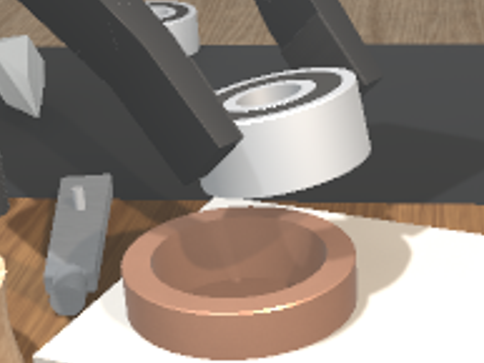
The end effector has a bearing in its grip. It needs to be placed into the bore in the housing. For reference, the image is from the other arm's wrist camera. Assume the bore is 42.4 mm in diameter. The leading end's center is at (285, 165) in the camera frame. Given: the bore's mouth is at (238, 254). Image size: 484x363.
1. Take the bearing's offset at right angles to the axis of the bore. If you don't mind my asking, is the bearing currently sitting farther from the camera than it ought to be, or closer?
farther
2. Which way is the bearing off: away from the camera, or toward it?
away
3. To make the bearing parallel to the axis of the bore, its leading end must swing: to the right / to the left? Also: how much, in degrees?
left, 10.0°
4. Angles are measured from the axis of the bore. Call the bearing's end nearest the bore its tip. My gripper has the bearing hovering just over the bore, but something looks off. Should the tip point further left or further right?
Further left.
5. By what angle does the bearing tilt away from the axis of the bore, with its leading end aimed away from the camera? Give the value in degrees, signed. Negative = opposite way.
-5.9
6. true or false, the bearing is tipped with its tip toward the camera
true
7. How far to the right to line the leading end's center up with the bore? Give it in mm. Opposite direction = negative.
-12.6
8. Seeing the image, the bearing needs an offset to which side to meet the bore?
The left
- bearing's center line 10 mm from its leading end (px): (276, 126)
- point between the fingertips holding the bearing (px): (288, 129)
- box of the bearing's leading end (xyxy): [202, 135, 370, 199]
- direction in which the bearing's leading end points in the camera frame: [0.21, 0.89, 0.41]
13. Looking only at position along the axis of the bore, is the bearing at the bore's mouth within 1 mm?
no
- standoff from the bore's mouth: 17.1 mm
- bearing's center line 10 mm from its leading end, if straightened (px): (283, 126)
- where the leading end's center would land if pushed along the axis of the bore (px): (289, 229)
